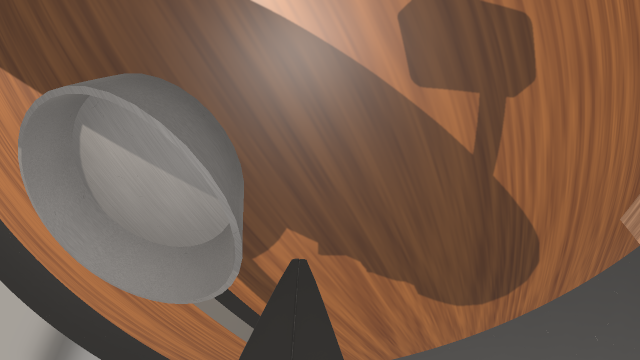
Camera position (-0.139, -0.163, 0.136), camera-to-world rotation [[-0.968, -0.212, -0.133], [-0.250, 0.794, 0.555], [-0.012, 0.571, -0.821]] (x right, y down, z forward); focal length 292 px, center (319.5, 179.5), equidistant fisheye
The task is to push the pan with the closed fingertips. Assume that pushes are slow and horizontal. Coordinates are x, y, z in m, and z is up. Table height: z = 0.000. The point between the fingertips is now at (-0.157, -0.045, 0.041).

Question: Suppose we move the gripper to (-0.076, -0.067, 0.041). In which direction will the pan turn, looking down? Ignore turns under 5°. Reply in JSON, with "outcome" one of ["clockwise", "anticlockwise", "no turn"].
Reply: {"outcome": "anticlockwise"}

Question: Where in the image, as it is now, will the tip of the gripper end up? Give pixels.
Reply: (145, 198)

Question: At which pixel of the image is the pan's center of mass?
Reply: (146, 202)
